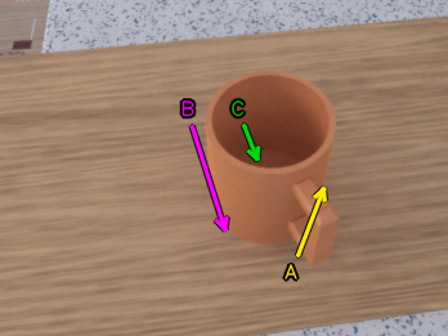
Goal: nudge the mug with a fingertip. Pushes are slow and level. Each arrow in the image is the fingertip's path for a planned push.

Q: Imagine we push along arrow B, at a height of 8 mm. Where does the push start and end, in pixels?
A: From (192, 126) to (224, 229)

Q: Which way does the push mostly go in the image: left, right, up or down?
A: down

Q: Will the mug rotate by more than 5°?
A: Yes.
